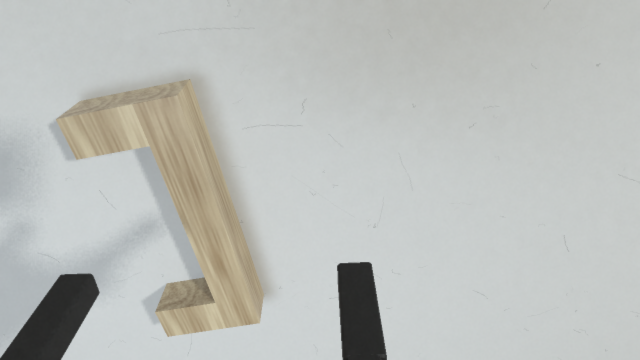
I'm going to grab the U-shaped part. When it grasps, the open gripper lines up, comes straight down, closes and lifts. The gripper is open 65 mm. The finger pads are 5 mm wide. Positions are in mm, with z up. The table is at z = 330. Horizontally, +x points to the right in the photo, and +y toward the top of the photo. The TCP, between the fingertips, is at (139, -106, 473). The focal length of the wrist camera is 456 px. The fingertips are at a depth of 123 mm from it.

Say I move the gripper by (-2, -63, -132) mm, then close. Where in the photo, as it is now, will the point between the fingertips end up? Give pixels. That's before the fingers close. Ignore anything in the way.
(268, 208)

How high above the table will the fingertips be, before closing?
10 mm

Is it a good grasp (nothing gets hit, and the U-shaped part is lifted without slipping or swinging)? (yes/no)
no
